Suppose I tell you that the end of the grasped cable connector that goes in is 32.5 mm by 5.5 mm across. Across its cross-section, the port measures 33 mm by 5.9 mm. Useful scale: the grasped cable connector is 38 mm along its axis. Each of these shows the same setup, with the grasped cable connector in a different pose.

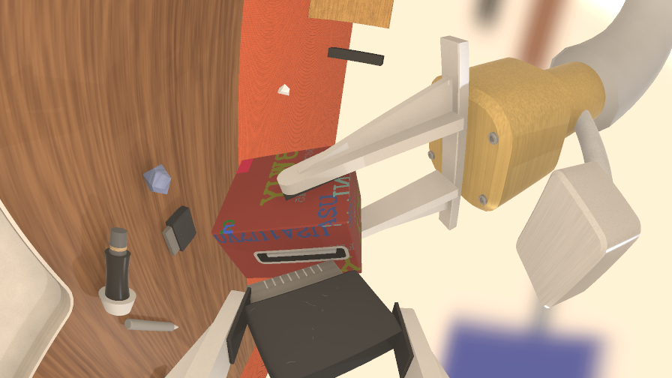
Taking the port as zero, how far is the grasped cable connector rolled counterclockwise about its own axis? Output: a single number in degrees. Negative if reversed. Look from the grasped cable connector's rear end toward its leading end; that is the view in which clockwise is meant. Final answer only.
-18

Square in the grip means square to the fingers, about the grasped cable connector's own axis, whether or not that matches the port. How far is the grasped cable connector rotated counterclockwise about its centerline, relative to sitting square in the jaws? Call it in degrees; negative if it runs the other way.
4

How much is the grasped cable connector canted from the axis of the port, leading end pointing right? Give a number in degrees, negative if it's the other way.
-29

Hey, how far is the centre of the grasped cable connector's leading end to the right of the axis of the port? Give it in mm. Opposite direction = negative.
-1.9

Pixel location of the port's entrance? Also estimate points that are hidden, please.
x=300, y=255

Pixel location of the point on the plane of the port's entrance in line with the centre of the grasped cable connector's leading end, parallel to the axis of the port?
x=294, y=256

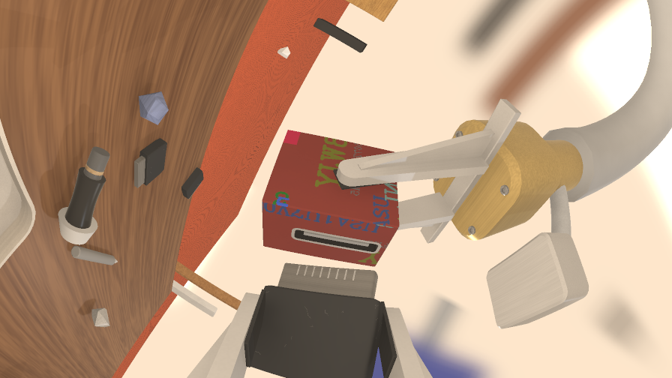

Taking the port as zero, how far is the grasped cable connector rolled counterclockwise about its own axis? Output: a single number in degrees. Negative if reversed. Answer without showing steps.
27

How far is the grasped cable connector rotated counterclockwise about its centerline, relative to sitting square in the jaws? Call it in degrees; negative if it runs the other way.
24

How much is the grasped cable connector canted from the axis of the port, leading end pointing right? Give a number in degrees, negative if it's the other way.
6

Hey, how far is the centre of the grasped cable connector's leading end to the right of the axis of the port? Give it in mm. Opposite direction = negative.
-1.2

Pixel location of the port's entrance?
x=336, y=241

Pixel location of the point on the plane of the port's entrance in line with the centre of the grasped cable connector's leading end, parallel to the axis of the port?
x=334, y=227

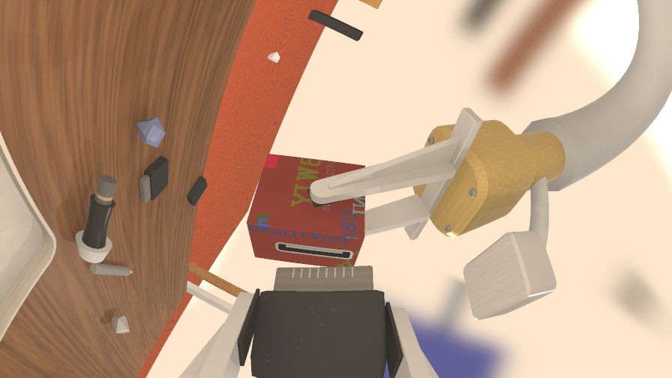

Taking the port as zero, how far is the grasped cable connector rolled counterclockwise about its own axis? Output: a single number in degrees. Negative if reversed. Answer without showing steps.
14

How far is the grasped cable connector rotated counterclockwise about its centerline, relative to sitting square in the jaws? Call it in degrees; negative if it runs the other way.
14

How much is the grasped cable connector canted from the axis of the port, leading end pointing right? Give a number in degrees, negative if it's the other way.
-1

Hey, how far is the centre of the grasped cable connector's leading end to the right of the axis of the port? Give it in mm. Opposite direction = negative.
4.7

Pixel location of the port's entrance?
x=314, y=251

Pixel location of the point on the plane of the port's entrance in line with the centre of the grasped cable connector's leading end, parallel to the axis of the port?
x=329, y=217
